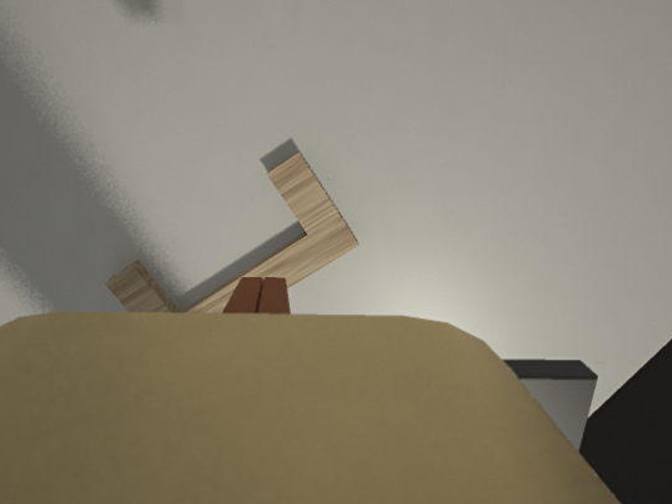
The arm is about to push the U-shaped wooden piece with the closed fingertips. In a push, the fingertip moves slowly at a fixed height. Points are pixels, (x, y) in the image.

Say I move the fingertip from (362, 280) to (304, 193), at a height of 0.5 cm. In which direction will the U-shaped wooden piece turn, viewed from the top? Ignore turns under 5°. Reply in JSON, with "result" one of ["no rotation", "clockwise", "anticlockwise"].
{"result": "anticlockwise"}
